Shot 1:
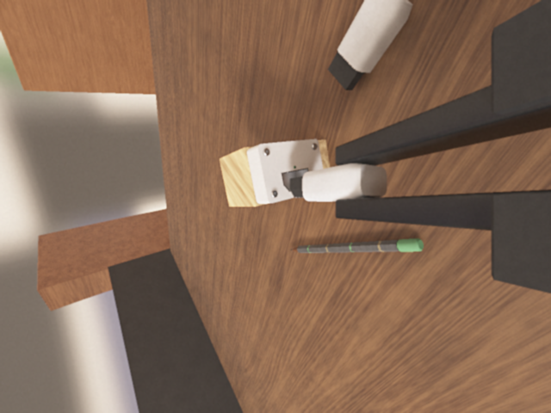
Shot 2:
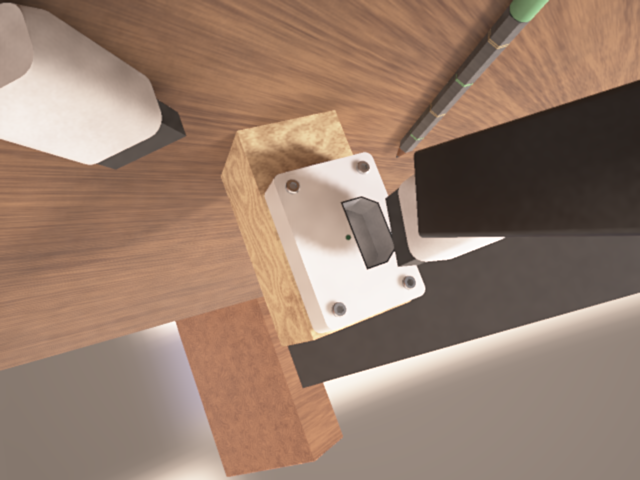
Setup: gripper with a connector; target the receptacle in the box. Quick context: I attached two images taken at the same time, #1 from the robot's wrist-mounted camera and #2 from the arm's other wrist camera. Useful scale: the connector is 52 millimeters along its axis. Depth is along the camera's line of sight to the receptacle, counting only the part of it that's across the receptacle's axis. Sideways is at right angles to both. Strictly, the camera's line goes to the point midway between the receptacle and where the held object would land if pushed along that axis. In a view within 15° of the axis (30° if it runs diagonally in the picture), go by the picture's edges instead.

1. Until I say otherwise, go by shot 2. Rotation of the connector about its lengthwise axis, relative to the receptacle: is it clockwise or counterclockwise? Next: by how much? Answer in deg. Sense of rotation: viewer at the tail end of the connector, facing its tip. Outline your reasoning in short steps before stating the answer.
Across its tip, its midline runs from [400, 197] to [413, 265]
Matched to the receptacle, that would run from [394, 198] to [420, 264]
So it's rolled about 13° clockwise
Answer: clockwise, 13°

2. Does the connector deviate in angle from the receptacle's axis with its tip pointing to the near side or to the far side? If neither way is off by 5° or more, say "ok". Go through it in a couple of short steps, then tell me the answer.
Tip at [407, 231]
10 mm back along its center line: [422, 222]
If it were straight, that would be at [422, 222]
The difference has a component of 0.2 px to the near side
At about 2.75 px/mm, that's 0.2 / 2.75 = 0.1 mm
Its tail end leans asin(0.1 / 10) = 1° that way, so its tip points to the far side
Answer: ok

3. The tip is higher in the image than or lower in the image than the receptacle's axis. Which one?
lower

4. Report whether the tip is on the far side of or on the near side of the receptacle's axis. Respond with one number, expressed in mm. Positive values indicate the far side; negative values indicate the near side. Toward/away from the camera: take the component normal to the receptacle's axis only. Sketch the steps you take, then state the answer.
Shot 2: tip at [407, 231], receptacle at [370, 230]
Shot 1: tip at [303, 188], receptacle at [296, 180]
Let g be the gap along the axis, d the offset away from shot 2's camera, and s the offset downward in shot 2
s ≈ 6.6 mm
In shot 2 it looks 9.6 mm out along the axis: 0.48 g + 0.88 d - 0.03 s = 9.6
In shot 1 it looks 3.4 mm out along the axis: 0.64 g + 0.18 d - 0.75 s = 3.4
Solving: g = 11.7 mm, d = 4.7 mm
Answer: 4.7
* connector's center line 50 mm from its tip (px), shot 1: [370, 181]
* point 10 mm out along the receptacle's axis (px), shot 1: [306, 178]
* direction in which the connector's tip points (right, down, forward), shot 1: [-0.56, 0.01, 0.83]
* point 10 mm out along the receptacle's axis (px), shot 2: [383, 222]
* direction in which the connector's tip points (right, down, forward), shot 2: [-0.30, 0.25, 0.92]
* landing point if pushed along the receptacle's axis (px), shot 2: [391, 240]
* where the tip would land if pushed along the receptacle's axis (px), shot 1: [292, 189]
